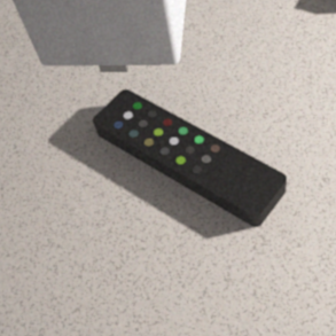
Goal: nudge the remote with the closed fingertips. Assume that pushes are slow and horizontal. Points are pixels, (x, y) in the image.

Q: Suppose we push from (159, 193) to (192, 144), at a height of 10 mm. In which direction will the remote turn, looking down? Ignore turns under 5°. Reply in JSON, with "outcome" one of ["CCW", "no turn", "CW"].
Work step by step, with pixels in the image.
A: In the image, it goes mostly up.
The center of mass is at (187, 154).
The push's line passes through the center of mass.
Pushing up, through the center of mass, slides it with almost no turn.
Answer: {"outcome": "no turn"}
